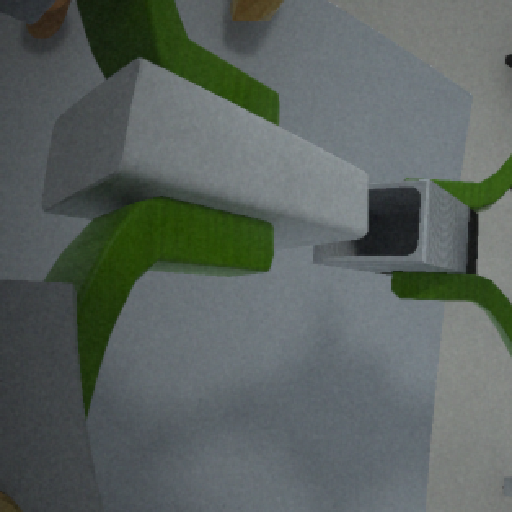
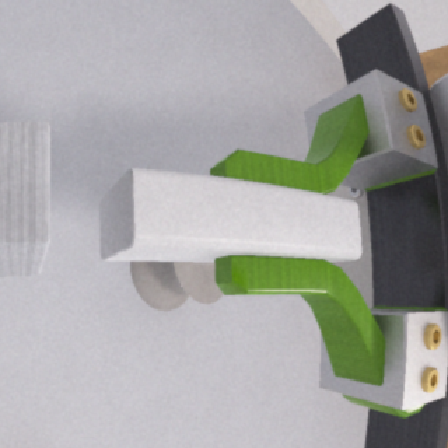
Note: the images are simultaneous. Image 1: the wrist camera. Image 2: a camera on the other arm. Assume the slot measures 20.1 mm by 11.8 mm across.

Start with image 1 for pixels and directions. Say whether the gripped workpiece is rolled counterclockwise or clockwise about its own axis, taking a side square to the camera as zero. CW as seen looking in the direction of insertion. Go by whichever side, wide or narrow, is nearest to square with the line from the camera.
counterclockwise
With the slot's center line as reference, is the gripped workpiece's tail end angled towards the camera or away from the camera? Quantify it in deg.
1.0 degrees away
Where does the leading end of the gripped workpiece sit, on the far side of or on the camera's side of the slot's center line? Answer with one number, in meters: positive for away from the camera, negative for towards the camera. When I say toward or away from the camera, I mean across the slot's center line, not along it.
0.003
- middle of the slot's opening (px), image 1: (366, 222)
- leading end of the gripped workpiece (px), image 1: (316, 211)
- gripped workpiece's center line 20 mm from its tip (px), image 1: (226, 183)
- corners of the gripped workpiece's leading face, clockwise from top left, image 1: (273, 189), (368, 168), (368, 238), (271, 251)
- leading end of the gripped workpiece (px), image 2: (113, 219)
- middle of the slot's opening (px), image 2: (43, 210)
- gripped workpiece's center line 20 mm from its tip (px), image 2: (232, 226)
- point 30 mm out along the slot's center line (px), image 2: (242, 218)
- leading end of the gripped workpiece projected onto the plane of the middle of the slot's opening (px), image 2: (42, 219)
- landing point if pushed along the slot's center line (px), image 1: (349, 222)
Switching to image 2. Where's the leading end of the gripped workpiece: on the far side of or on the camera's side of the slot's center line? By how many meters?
0.003 m to the far side
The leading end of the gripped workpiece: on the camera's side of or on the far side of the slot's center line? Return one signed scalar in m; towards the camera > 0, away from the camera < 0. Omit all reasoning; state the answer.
-0.003
